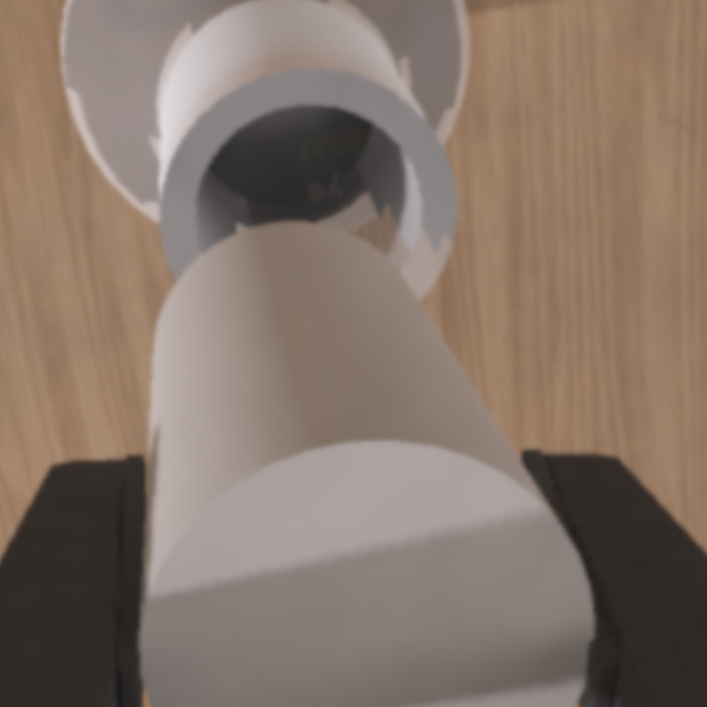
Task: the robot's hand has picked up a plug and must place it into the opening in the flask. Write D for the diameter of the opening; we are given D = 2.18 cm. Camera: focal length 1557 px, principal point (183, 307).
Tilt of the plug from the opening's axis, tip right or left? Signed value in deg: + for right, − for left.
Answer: -2
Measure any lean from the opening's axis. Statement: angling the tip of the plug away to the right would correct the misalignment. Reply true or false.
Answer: true
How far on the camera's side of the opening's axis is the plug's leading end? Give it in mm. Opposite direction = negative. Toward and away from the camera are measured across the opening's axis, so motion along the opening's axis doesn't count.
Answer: 2.3
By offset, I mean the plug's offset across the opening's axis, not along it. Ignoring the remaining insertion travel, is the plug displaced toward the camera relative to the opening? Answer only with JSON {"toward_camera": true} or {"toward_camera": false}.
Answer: {"toward_camera": true}
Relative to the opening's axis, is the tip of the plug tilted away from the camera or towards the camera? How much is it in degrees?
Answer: 0 deg
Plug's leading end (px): (289, 352)
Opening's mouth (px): (308, 215)
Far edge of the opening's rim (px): (330, 318)
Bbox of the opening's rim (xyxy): [194, 104, 421, 321]
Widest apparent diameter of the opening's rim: 227 px
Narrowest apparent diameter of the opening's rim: 214 px
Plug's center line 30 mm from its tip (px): (342, 553)
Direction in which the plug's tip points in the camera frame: [-0.03, -0.34, 0.94]
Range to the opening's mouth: 15.0 cm
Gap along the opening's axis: 37.7 mm
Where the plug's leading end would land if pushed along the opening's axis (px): (262, 202)
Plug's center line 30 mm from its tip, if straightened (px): (326, 559)
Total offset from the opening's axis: 4.6 mm
